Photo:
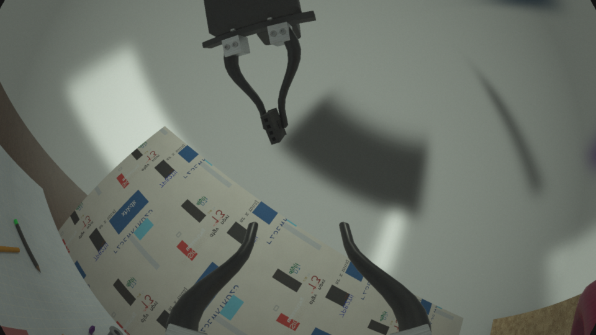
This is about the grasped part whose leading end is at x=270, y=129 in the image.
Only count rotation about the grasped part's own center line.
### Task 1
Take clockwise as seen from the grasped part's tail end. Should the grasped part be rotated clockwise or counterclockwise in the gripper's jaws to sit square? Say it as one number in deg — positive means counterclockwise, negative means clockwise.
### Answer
10
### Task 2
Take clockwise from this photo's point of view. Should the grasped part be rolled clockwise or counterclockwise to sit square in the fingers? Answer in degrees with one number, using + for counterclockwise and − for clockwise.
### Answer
-10
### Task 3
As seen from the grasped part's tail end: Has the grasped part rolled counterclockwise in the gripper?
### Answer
no
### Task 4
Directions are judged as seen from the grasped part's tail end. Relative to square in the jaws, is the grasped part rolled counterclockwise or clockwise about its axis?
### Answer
clockwise
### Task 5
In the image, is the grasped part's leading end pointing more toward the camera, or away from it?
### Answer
toward
